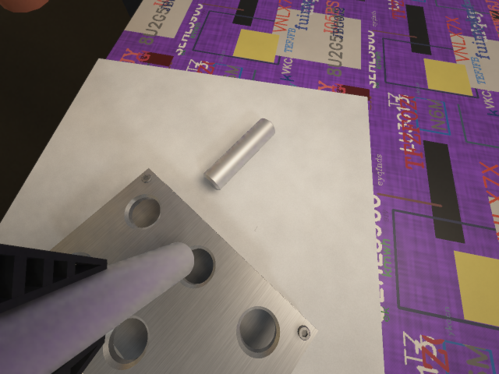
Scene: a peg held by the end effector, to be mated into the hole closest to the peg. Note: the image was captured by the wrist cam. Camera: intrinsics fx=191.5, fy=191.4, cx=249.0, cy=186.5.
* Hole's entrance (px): (195, 266)
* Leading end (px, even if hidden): (179, 259)
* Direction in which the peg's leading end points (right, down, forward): [0.19, 0.08, 0.98]
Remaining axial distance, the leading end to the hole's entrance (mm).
Unclear from nearly end-on: about 3 to 16 mm. A side view would help.
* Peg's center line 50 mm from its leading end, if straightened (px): (121, 263)
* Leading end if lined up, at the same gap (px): (190, 267)
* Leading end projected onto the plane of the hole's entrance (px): (185, 258)
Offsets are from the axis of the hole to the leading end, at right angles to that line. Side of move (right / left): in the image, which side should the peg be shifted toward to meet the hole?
Right
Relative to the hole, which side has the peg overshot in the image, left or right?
Left
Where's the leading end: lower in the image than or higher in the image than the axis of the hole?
Higher
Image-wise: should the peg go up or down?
Down
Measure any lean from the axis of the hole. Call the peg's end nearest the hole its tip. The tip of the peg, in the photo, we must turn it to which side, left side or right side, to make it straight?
left
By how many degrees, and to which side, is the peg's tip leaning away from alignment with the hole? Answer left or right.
13 degrees, right
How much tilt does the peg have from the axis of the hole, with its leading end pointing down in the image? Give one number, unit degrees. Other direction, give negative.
-14
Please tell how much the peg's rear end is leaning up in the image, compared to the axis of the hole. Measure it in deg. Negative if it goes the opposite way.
-14
